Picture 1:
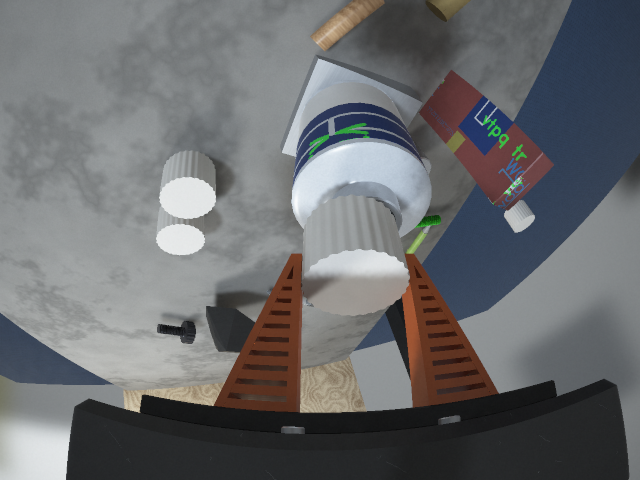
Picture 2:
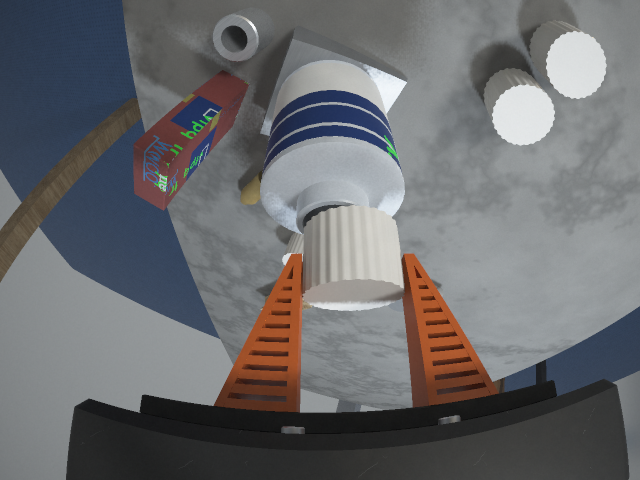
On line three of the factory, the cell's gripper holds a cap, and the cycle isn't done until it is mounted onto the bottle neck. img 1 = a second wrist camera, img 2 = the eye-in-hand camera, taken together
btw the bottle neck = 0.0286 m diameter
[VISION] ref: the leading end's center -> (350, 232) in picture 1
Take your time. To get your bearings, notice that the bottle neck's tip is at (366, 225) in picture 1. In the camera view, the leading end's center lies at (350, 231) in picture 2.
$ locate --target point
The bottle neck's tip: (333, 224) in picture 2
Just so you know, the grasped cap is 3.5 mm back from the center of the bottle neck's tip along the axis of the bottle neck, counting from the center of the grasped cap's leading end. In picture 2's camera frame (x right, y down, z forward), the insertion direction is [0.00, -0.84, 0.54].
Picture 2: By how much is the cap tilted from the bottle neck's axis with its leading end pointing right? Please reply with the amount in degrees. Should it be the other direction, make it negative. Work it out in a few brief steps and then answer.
Leading end at (350, 231)
20 mm back along its center line: (353, 282)
If it were straight, that would be at (353, 280)
The difference has a component of 0.4 px left
At about 2.91 px/mm, that's 0.4 / 2.91 = 0.1 mm
Its tail end leans asin(0.1 / 20) = 0° that way
Answer: 0
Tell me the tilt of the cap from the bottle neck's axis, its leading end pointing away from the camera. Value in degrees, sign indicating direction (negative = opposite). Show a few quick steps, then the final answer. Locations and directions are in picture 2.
If it were straight, the cap would be seen about 56° from end-on
It's seen about 60° from end-on
Its tail end leans 60 - 56 = 4° away from the camera, so its leading end points toward the camera
Answer: -4
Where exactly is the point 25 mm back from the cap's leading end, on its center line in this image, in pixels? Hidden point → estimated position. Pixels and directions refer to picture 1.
(355, 285)
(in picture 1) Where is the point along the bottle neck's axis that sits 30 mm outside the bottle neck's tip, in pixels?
(375, 292)
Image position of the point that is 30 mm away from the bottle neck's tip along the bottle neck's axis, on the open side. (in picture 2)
(335, 298)
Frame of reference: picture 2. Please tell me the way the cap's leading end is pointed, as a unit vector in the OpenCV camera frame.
[0.00, -0.88, 0.48]
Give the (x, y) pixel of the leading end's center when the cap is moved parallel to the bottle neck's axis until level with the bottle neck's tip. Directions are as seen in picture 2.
(350, 224)
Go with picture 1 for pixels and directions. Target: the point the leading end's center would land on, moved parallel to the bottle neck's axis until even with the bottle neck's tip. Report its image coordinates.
(349, 225)
